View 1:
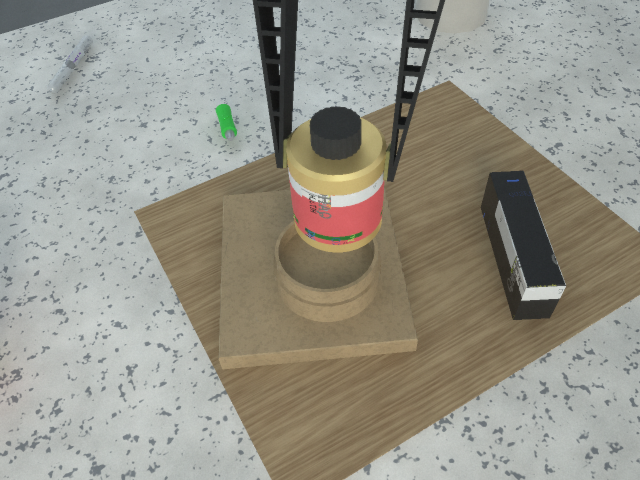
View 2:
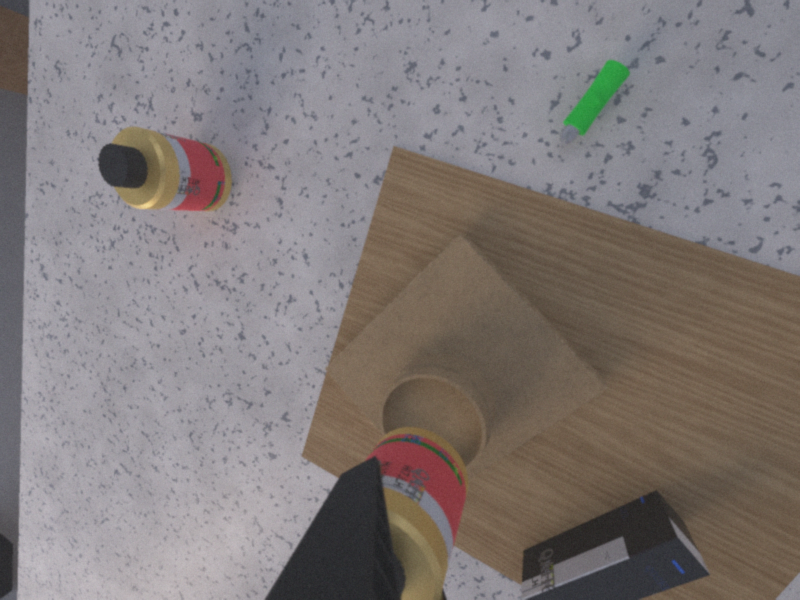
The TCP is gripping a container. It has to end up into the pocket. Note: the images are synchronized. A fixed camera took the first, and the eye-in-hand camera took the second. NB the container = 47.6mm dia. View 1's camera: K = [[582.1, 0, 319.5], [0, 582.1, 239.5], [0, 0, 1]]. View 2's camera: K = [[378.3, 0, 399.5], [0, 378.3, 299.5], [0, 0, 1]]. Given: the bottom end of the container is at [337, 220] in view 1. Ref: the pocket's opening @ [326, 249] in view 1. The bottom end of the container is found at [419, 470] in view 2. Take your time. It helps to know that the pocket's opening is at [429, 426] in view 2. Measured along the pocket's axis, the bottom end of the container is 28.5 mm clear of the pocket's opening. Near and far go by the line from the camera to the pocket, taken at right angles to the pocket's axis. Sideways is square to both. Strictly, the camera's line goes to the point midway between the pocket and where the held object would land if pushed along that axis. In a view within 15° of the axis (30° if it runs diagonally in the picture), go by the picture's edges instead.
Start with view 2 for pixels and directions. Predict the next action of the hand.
Shift the container 5.2 mm left and 5.7 mm toward the camera. Then slide it straight in.
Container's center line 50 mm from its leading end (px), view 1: [336, 151]
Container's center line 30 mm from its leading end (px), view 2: [398, 515]
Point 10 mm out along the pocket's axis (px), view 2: [424, 436]
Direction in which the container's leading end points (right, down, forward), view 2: [0.33, -0.19, 0.92]
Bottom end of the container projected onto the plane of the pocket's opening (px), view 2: [434, 439]
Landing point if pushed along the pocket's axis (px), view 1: [338, 252]
